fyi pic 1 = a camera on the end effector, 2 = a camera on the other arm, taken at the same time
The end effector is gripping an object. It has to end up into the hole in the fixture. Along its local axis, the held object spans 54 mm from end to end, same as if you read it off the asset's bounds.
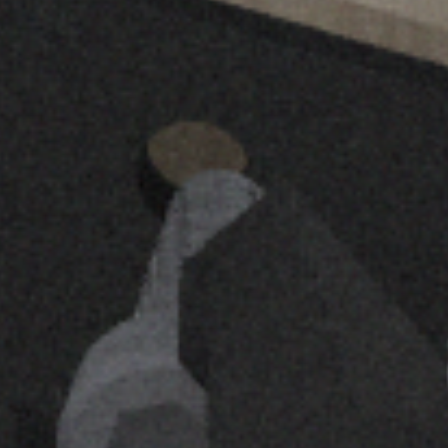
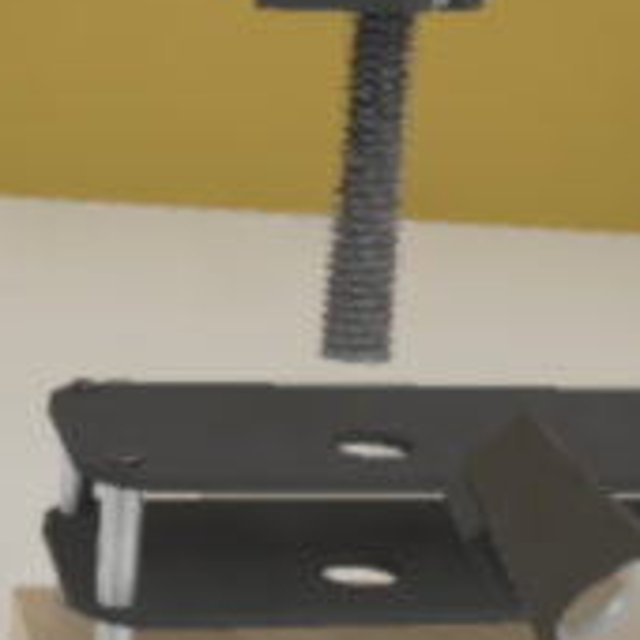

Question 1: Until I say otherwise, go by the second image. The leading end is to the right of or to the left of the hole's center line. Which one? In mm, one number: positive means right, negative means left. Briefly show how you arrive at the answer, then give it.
Leading end at (354, 358), hole at (371, 442)
Gap along the axis ≈ 11.2 mm
Pushed straight in, it lands at (346, 442)
Its miss has a component of 24.8 px left
Scale that way ≈ 7.75 px/mm
Offset = 24.8 / 7.75 = 3.2 mm
So: -3.2

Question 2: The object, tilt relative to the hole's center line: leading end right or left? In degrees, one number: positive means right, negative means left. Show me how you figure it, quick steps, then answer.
Leading end at (354, 358)
30 mm back along its center line: (374, 123)
If it were straight, that would be at (375, 124)
The difference has a component of 1.1 px left
At about 8.05 px/mm, that's 1.1 / 8.05 = 0.1 mm
Its rear end leans asin(0.1 / 30) = 0° that way
So: 0

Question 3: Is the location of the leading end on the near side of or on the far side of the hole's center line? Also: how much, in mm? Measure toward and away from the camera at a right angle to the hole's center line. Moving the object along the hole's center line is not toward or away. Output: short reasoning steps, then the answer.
The second image: leading end at (354, 358), hole at (371, 442)
The first image: leading end at (220, 217), hole at (192, 178)
Let g be the gap along the axis, d the offset away from the second image's camera, and s the offset to the right in the second image
s ≈ -3.2 mm
In the second image it looks 10.6 mm out along the axis: 0.96 g + 0.27 d = 10.6
In the first image it looks 3.1 mm out along the axis: 0.22 g + 0.89 d - 0.39 s = 3.1
Solving: g = 11.2 mm, d = -0.7 mm
So: near side, 0.7 mm

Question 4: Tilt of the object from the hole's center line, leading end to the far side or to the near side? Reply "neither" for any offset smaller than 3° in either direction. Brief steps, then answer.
If it were straight, the object would be seen about 77° from end-on
It's seen about 83° from end-on
Its rear end leans 83 - 77 = 6° to the far side, so its leading end points to the near side
So: near side
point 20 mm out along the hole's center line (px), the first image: (184, 227)
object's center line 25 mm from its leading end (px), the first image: (197, 312)
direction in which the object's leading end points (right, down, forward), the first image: [0.10, -0.22, 0.97]
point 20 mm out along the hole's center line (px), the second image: (385, 292)
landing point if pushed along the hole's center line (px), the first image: (223, 190)

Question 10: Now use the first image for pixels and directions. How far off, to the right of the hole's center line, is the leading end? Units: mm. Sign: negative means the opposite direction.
3.1

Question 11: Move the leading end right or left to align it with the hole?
left

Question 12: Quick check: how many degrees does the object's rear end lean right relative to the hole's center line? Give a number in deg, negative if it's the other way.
-3

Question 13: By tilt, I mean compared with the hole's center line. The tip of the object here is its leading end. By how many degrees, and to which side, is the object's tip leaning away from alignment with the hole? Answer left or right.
3 degrees, right
